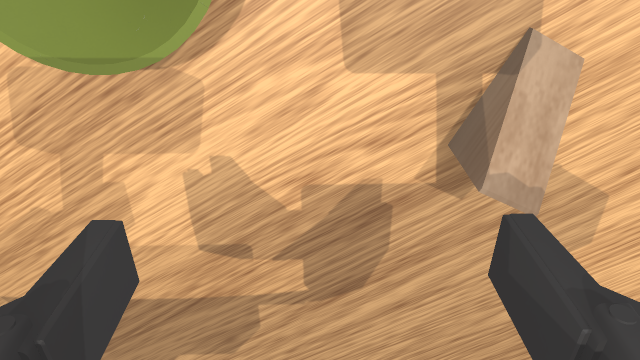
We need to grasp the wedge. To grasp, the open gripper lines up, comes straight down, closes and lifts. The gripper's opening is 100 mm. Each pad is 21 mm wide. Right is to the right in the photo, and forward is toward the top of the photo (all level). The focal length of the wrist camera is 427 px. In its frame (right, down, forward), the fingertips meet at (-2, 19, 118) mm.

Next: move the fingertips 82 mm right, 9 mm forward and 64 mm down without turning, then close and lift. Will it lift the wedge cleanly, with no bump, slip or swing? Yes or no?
Yes
